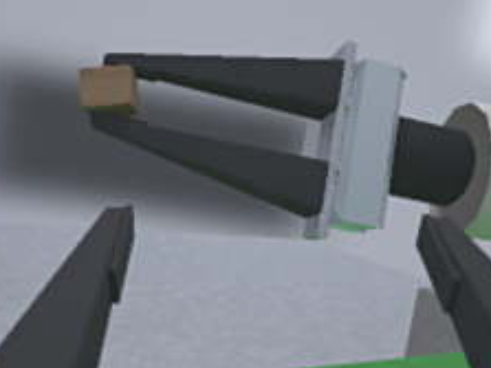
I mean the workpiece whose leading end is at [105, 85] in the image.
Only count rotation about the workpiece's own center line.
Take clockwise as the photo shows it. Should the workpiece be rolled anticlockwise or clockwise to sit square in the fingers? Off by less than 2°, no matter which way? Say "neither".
Clockwise
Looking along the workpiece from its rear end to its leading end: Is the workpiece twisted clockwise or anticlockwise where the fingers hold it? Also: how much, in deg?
Clockwise, 14°
